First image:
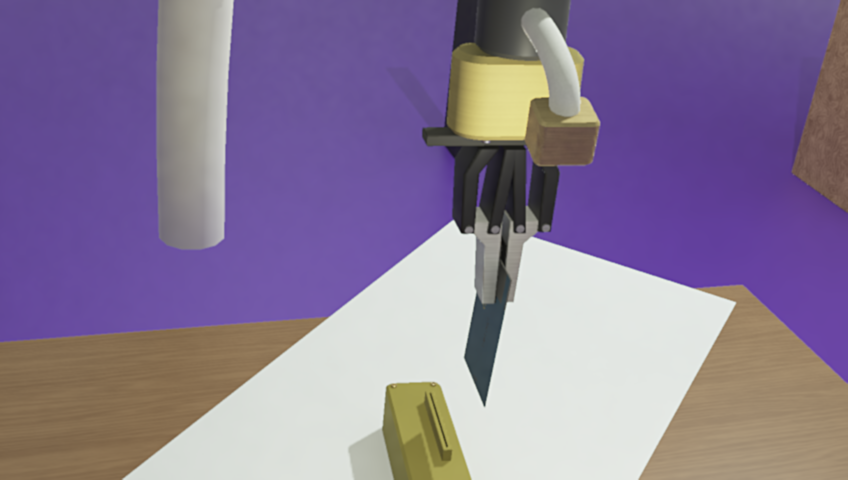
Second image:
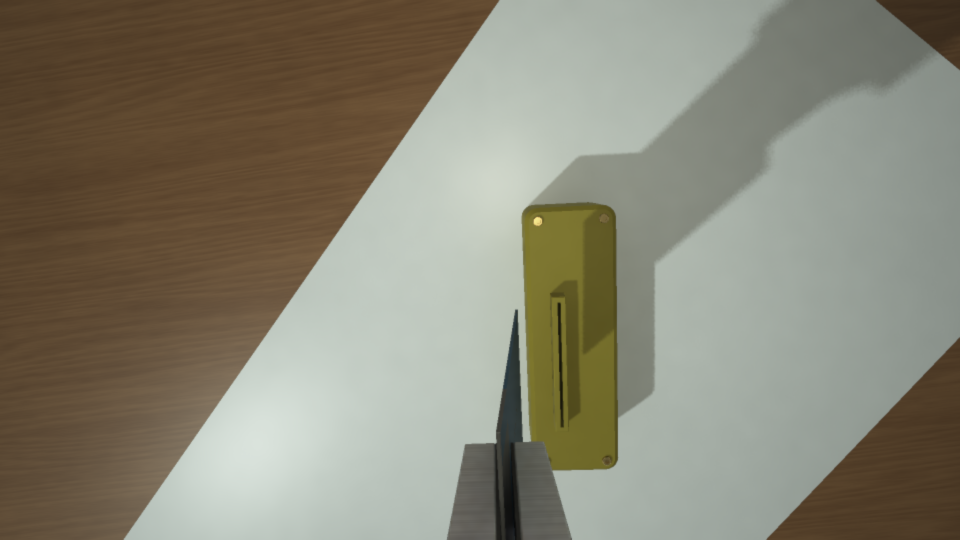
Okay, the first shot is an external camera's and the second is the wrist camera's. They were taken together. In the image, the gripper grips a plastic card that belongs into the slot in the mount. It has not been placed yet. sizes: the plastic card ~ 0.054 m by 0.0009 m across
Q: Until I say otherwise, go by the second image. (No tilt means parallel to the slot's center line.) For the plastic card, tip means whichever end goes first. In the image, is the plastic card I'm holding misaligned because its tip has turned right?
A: Yes
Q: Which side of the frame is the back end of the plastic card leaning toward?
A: Left
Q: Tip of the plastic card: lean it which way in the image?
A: Left
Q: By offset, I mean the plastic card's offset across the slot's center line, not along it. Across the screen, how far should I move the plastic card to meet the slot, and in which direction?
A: 17 mm to the right
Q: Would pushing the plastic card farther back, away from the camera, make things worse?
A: No
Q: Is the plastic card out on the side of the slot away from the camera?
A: No
